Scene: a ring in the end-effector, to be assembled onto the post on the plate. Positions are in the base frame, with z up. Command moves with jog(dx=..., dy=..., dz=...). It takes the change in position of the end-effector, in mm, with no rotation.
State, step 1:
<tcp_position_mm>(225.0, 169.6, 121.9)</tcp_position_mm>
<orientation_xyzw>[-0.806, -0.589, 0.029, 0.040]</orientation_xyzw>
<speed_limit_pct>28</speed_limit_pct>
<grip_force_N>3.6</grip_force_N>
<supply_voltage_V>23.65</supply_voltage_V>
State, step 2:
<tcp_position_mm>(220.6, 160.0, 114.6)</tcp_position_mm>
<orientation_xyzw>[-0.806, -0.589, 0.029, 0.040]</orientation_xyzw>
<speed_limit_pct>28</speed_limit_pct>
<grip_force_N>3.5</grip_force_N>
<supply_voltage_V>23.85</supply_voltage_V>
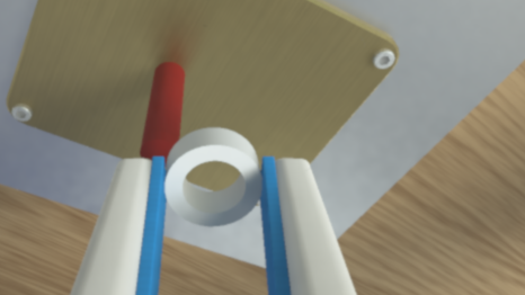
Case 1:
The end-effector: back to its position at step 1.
jog(dx=4.4, dy=9.6, dz=7.3)
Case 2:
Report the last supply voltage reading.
23.85 V
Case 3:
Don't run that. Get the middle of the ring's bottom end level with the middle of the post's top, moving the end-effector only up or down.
jog(dx=0.0, dy=0.0, dz=-11.7)
